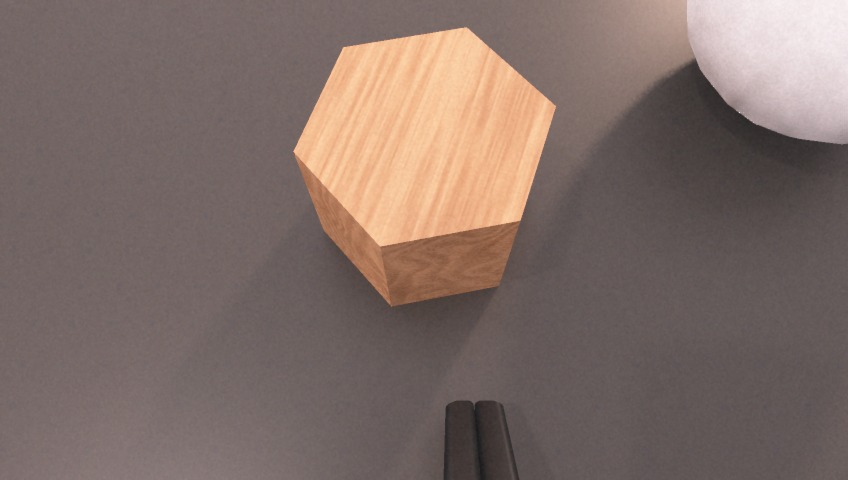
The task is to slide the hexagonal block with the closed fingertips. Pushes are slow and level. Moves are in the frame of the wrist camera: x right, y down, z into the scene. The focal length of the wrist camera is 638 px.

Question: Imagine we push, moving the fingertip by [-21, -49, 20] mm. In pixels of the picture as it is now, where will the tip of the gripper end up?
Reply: [383, 191]

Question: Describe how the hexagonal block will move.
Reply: It slides, and turns clockwise by about 30° (seen from above).

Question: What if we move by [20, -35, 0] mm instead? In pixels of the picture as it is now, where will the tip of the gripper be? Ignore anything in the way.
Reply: [564, 248]

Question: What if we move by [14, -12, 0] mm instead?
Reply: [537, 352]
